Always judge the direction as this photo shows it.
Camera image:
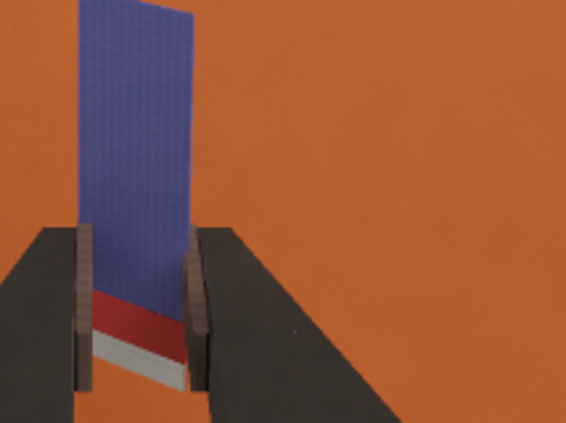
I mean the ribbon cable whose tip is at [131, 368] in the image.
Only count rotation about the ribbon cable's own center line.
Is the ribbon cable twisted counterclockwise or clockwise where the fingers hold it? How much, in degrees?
32° clockwise
